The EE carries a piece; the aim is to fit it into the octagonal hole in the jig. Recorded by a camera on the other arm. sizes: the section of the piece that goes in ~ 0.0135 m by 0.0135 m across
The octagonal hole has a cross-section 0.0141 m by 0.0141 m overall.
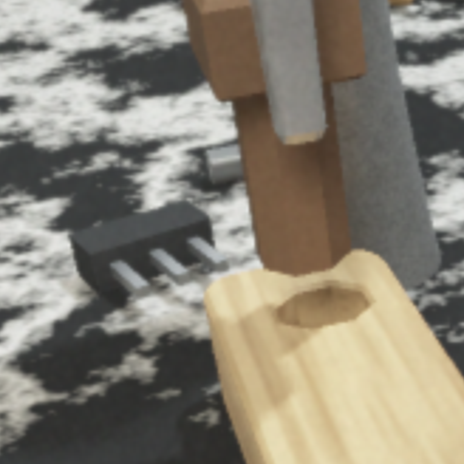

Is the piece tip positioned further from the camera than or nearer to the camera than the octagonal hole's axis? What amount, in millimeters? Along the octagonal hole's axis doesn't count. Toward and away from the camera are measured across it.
Nearer, 0.4 mm
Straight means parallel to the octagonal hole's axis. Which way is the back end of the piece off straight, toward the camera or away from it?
Toward the camera, by 6°.
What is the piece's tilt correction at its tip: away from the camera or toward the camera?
The tip needs 6° toward the camera.
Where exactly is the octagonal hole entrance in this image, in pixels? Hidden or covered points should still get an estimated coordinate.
(321, 303)
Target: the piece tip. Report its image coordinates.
(303, 251)
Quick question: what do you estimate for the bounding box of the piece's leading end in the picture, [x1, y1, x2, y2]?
[257, 228, 350, 275]
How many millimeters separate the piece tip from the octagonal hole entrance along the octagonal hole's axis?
9.3 mm
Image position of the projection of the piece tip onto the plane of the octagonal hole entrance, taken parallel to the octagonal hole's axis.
(312, 306)
